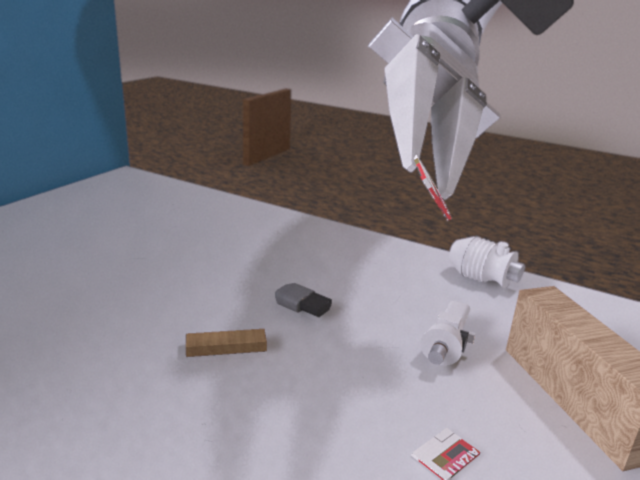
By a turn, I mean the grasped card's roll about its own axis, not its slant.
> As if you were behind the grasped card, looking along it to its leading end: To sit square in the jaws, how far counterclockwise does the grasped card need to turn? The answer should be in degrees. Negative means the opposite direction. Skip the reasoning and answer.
-18
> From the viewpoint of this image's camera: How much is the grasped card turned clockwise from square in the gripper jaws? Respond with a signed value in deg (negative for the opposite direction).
18
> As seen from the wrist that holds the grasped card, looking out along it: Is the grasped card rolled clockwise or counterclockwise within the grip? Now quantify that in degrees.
Counterclockwise, 18 degrees
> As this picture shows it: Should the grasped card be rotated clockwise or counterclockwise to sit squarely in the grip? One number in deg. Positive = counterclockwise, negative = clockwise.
18
